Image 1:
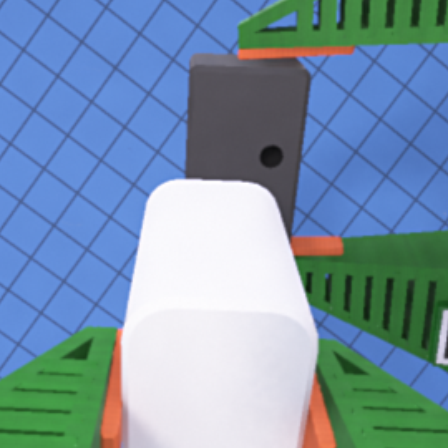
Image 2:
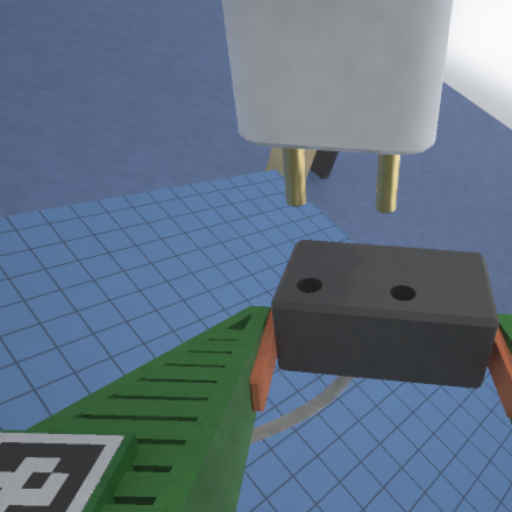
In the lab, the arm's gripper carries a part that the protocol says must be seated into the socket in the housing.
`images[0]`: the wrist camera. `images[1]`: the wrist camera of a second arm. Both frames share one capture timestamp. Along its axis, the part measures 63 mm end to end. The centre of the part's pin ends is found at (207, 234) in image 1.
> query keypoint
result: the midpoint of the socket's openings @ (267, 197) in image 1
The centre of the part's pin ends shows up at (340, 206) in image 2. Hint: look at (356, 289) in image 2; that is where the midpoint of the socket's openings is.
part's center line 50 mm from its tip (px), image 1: (212, 363)
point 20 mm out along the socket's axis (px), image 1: (276, 231)
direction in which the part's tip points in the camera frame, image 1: [0.02, -0.48, 0.88]
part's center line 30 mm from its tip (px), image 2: (341, 48)
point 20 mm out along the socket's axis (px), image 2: (358, 197)
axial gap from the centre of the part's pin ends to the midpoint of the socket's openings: 0.0111 m
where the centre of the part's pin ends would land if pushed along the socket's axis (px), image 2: (340, 251)
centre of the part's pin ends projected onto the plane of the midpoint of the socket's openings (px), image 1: (206, 215)
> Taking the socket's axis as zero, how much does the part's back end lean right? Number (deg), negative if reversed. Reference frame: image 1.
0.0
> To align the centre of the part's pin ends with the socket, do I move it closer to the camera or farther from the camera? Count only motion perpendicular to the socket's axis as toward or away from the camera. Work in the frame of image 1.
closer
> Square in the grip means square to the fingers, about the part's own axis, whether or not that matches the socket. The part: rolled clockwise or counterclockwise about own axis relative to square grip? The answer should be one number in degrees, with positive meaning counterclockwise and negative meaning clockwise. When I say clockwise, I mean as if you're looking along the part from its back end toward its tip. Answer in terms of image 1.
1.3
